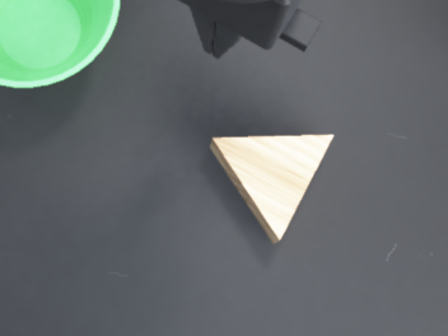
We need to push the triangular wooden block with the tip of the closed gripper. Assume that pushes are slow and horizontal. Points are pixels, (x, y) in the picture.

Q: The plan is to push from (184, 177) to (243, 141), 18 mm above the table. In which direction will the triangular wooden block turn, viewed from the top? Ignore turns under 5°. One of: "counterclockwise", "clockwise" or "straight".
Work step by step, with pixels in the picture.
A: In the picture, it goes mostly right.
The center of mass is at (272, 174).
The push's line passes above the center of mass.
Pushing right, above the center of mass, turns it clockwise.
Answer: clockwise
